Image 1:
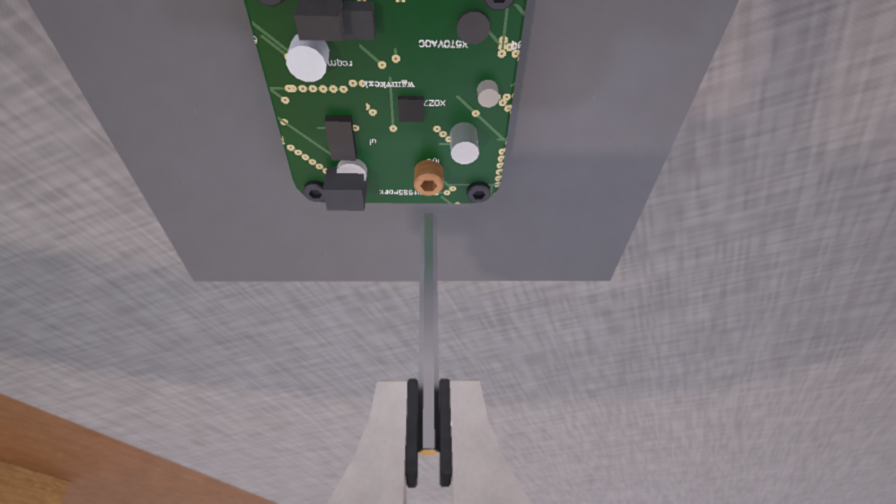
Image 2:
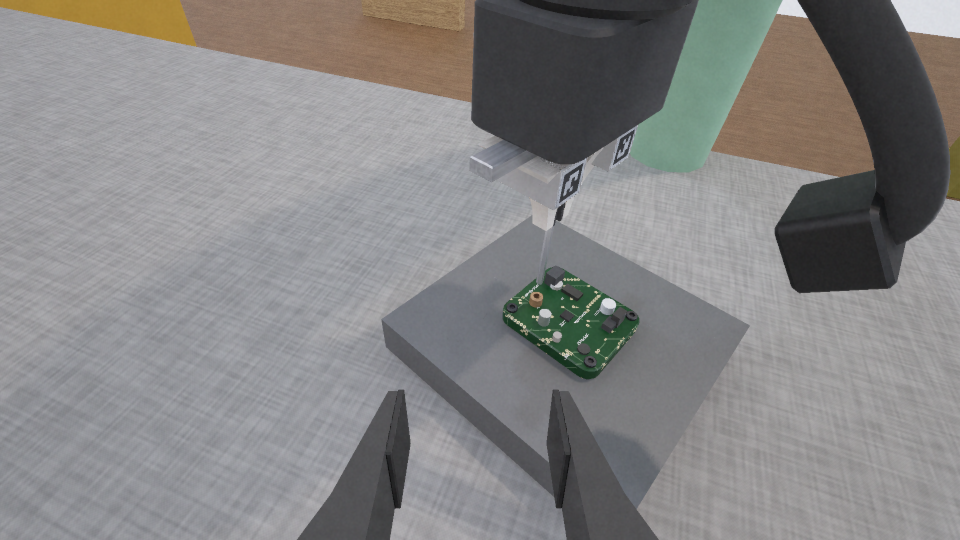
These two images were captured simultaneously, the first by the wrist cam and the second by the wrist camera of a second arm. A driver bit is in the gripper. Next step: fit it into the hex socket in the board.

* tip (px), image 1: x=428, y=217
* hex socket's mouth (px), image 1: x=428, y=185
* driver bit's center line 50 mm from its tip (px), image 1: x=428, y=438
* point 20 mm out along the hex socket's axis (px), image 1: x=428, y=250
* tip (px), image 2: x=539, y=282
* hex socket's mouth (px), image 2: x=536, y=295
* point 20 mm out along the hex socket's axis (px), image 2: x=541, y=269
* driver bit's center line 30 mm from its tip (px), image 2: x=547, y=238
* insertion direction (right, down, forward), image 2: [-0.04, 0.72, 0.69]
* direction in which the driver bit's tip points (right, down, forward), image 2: [-0.04, 0.72, 0.69]
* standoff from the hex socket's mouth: 10.3 mm
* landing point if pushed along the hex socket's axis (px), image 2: x=536, y=295
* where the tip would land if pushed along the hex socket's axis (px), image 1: x=428, y=185
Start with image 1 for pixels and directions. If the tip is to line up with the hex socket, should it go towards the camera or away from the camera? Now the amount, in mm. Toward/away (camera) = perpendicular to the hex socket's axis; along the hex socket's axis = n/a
0.0 mm
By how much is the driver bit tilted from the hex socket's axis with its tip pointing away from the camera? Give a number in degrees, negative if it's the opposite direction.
0.0
